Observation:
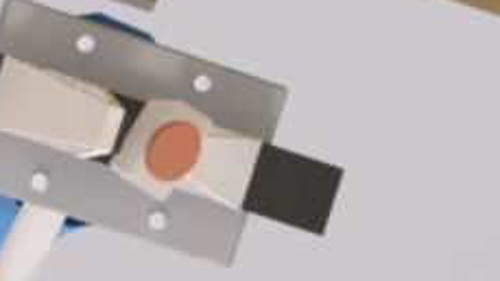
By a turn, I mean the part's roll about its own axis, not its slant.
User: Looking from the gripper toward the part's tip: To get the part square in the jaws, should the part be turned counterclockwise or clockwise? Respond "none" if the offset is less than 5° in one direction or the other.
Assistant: Clockwise

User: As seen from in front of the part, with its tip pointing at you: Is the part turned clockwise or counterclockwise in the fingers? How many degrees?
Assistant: Clockwise, 14°

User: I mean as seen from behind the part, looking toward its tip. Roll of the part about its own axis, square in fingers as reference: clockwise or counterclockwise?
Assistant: Counterclockwise

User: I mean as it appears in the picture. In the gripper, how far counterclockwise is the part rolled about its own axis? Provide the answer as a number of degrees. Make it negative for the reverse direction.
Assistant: -14
